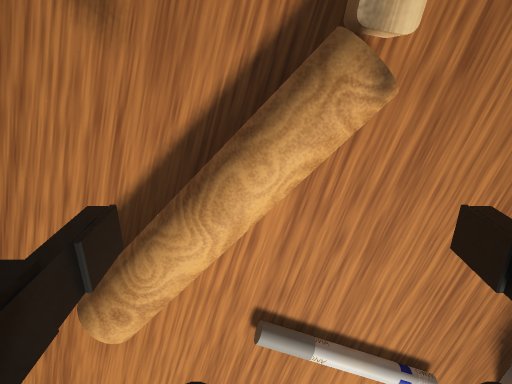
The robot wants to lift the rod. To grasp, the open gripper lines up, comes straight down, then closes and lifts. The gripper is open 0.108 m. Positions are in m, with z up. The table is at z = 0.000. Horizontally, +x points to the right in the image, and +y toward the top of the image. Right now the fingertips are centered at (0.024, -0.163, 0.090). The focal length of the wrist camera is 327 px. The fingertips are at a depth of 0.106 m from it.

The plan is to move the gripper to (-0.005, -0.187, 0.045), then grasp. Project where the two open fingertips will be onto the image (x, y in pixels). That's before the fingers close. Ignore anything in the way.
(104, 227) and (330, 227)

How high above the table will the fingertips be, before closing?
0.045 m

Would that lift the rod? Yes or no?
No
